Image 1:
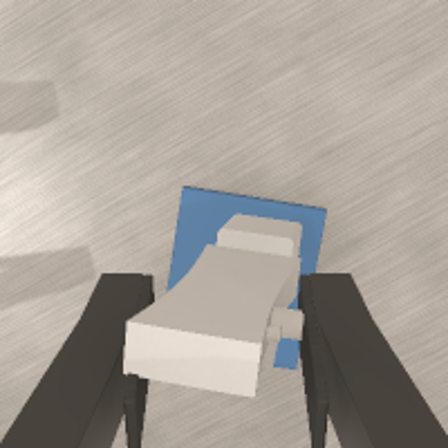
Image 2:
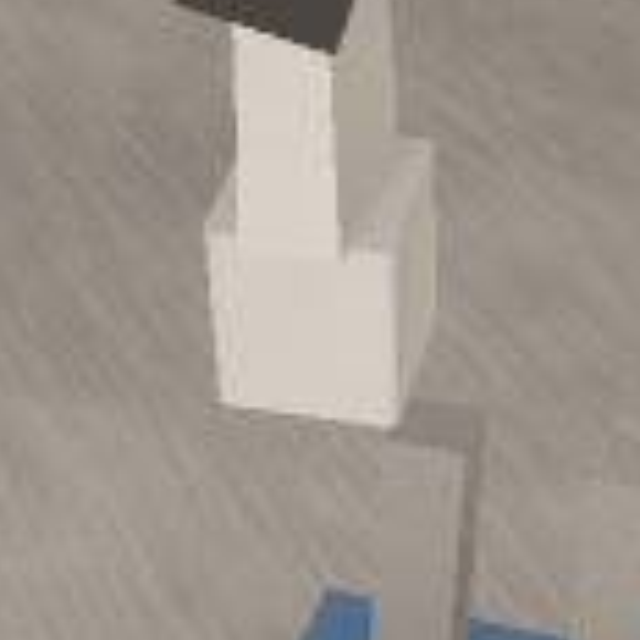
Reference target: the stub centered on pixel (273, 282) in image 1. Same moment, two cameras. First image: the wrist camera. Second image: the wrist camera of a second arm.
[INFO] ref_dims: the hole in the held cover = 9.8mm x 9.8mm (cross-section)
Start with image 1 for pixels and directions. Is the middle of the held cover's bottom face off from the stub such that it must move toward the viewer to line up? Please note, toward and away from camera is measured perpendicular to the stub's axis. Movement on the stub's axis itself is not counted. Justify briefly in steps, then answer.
Image 1: leading end at [264, 251], stub at [273, 282]
Image 2: leading end at [329, 359], stub at [435, 425]
Let g be the gap along the axis, d the offset away from image 1's camera, and s the offset to the right in image 1
s ≈ -1.6 mm
In image 1 it looks -8.5 mm out along the axis: 0.3 g + 0.96 d + 0.01 s = -8.5
In image 2 it looks 6.1 mm out along the axis: 0.85 g + 0.03 d + 0.53 s = 6.1
Solving: g = 8.6 mm, d = -11.5 mm
Answer: no
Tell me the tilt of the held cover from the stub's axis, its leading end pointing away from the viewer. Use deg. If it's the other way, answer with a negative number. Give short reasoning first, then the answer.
Leading end at [264, 251]
50 mm back along its center line: [231, 300]
If it were straight, that would be at [270, 311]
The difference has a component of 14.7 px toward the viewer
At about 4.38 px/mm, that's 14.7 / 4.38 = 3.4 mm
Its rear end leans asin(3.4 / 50) = 4° that way, so its leading end points away from the viewer
Answer: 4
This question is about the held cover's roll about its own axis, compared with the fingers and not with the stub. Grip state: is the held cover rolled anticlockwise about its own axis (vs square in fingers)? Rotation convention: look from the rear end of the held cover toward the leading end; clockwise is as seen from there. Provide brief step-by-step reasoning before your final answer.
Across its leading end, its midline runs from [230, 246] to [298, 256]
Square in the fingers, that would run from [230, 250] to [298, 253]
So it's rolled about 6° clockwise
Answer: no
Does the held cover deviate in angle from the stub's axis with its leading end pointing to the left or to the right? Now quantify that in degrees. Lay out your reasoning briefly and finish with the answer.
Leading end at [264, 251]
50 mm back along its center line: [231, 300]
If it were straight, that would be at [270, 311]
The difference has a component of 37.3 px to the left
At about 4.64 px/mm, that's 37.3 / 4.64 = 8.0 mm
Its rear end leans asin(8.0 / 50) = 9° that way, so its leading end points to the right
Answer: right, 9°
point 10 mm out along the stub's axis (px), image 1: [274, 292]
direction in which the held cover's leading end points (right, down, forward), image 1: [0.18, -0.13, 0.97]
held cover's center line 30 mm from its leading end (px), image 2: [317, 117]
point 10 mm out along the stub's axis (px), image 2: [440, 344]
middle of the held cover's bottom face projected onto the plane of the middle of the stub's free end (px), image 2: [326, 429]
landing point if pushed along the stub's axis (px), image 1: [263, 243]
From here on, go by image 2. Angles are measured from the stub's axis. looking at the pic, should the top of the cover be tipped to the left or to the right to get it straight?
right
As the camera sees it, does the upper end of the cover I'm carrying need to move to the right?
Yes
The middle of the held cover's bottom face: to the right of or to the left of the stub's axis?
left
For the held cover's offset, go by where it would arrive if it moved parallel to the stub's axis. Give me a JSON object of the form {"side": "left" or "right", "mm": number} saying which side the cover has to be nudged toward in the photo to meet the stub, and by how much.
{"side": "right", "mm": 11.5}
